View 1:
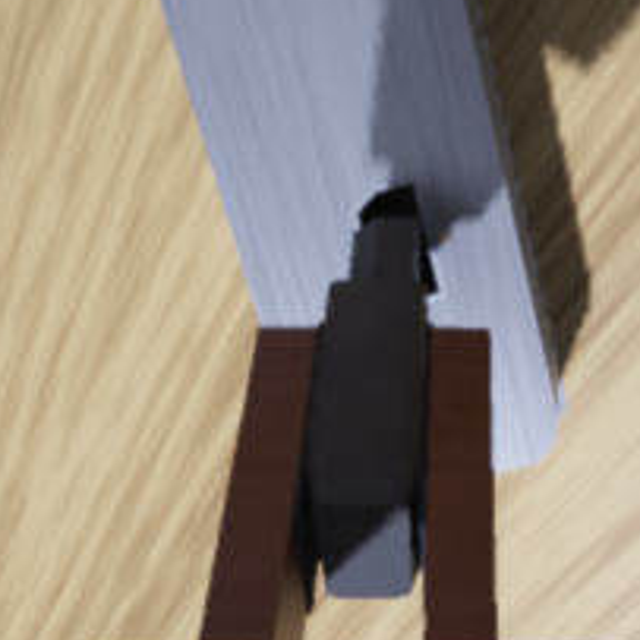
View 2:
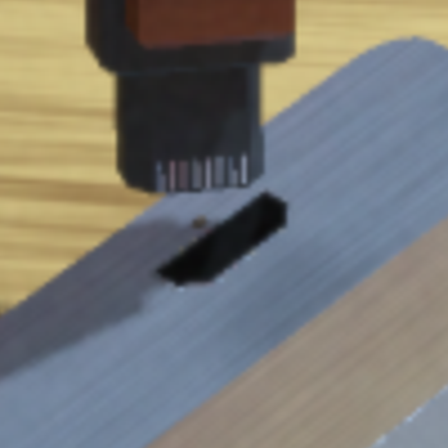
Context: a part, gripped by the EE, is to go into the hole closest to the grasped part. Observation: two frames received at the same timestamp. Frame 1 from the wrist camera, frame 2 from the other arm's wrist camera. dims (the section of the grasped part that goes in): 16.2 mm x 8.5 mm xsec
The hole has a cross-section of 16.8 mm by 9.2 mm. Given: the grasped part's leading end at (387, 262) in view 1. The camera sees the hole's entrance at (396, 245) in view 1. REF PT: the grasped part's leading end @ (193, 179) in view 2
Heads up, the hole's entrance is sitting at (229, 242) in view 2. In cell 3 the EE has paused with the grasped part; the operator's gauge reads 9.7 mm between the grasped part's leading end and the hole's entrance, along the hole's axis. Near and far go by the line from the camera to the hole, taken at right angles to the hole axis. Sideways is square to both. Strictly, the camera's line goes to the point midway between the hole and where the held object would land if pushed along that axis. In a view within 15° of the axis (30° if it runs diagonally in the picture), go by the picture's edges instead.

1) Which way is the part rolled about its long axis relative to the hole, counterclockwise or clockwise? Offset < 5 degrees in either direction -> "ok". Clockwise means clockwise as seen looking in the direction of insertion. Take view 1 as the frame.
clockwise
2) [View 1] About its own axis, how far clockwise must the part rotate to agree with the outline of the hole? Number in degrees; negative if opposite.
-15
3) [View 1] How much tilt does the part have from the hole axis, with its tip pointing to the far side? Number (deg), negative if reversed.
-21
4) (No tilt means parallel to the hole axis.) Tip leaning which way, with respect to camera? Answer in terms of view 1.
Toward the camera.
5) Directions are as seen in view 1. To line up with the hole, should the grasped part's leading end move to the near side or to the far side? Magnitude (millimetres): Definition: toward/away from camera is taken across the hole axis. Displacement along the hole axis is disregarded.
0 mm
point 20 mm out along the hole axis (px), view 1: (374, 283)
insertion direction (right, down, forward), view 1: [0.04, -0.33, 0.94]
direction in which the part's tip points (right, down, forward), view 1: [-0.03, -0.71, 0.70]
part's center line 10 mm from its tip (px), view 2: (191, 97)
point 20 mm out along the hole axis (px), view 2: (155, 109)
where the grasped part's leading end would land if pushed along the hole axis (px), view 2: (228, 242)
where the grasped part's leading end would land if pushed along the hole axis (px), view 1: (397, 245)
